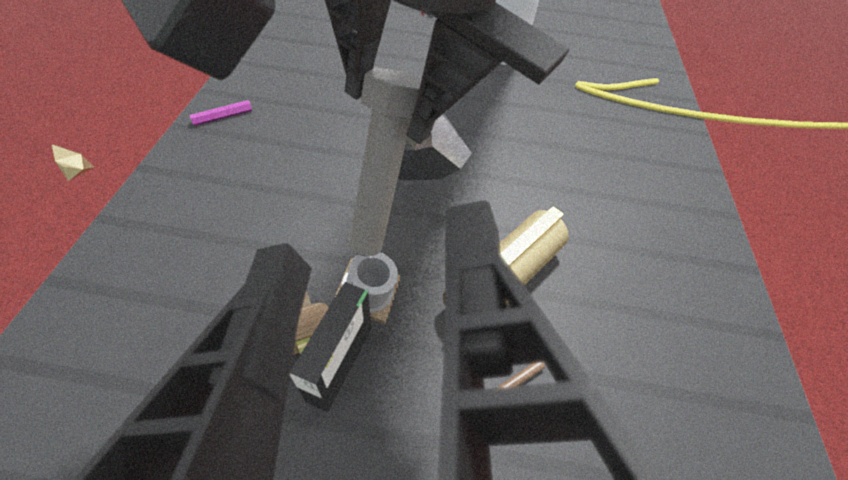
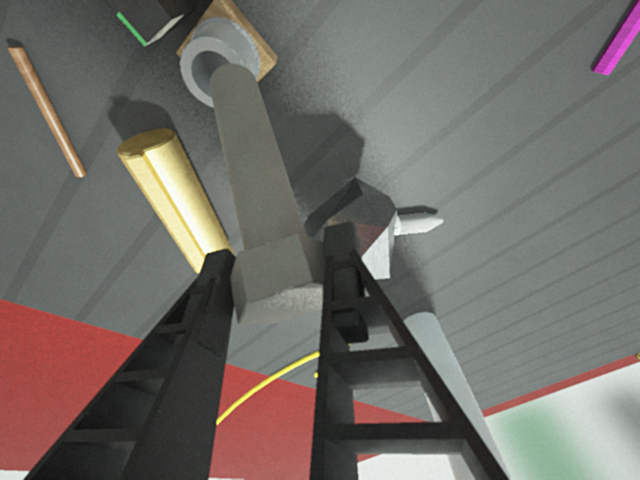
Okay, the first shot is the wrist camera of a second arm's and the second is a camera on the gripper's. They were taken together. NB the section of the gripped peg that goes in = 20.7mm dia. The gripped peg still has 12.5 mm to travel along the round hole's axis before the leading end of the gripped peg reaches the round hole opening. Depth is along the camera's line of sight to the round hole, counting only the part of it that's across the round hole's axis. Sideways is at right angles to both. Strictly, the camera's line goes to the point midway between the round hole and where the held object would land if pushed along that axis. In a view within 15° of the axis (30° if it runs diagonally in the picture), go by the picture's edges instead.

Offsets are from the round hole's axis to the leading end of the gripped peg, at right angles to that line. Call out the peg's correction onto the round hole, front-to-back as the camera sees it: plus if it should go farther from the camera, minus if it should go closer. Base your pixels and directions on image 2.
+8.9 mm
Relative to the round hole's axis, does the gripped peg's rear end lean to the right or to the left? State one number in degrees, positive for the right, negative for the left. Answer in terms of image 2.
23
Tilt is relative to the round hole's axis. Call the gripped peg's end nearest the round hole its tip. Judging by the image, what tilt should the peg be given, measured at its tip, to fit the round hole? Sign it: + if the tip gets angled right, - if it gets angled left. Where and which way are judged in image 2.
23°
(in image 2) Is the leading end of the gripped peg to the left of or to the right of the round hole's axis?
Right
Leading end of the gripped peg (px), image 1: [364, 248]
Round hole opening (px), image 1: [373, 272]
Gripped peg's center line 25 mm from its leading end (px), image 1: [371, 214]
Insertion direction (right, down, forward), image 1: [-0.26, 0.53, 0.80]
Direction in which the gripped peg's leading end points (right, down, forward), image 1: [-0.23, 0.82, 0.53]
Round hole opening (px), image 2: [214, 76]
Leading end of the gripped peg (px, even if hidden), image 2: [233, 84]
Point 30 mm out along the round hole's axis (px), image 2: [195, 105]
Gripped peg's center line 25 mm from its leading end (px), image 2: [243, 122]
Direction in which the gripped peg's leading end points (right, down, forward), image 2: [-0.29, -0.86, 0.43]
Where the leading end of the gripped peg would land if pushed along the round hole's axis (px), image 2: [238, 73]
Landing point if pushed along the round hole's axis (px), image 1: [362, 258]
